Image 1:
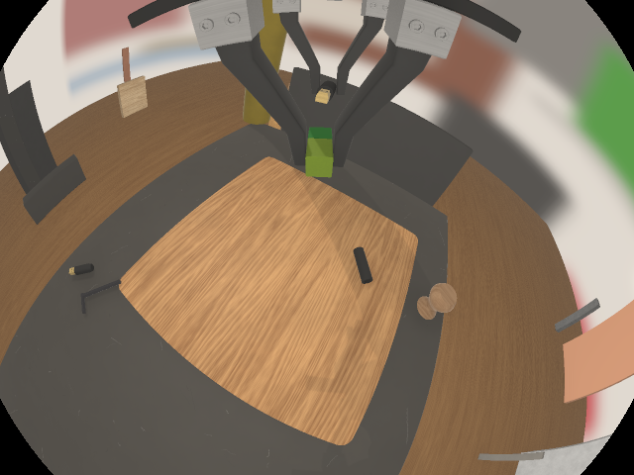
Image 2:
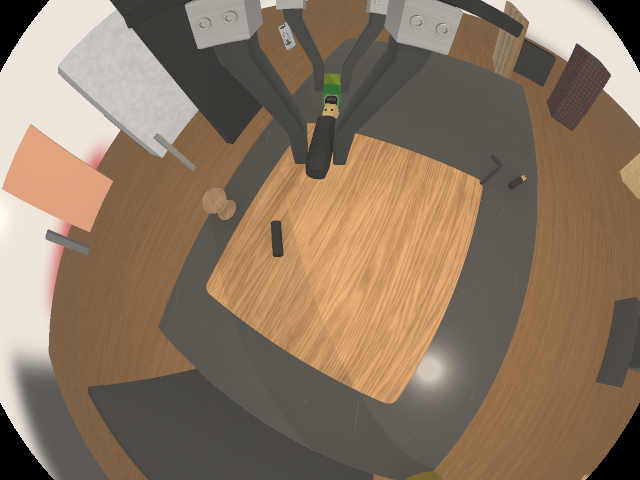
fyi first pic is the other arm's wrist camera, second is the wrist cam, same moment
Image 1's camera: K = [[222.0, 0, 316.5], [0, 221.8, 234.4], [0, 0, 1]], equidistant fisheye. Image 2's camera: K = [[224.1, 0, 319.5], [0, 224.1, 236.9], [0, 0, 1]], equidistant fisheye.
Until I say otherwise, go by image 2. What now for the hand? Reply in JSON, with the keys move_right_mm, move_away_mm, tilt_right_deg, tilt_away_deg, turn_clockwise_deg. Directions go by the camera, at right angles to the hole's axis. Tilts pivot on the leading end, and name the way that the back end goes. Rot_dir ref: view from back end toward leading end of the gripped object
{"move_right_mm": -0.1, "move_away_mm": 14.1, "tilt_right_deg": 8, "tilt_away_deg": -6, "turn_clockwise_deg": 10}
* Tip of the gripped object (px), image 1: x=322, y=97
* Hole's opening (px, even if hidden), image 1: x=320, y=136
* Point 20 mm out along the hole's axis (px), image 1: x=320, y=121
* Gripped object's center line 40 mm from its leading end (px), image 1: x=329, y=87
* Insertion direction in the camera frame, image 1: [-0.03, 0.81, -0.59]
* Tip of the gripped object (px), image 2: x=331, y=108
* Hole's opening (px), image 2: x=331, y=100
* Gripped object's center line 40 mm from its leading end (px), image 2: x=317, y=163
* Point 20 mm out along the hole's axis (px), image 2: x=330, y=117
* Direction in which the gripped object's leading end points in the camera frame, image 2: [0.19, -0.95, 0.24]
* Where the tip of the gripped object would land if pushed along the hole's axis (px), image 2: x=332, y=83
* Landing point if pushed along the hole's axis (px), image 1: x=321, y=113
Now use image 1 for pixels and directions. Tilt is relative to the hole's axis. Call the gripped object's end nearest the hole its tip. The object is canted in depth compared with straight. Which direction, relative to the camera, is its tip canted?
Toward the camera
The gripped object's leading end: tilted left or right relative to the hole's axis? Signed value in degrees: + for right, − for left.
-8
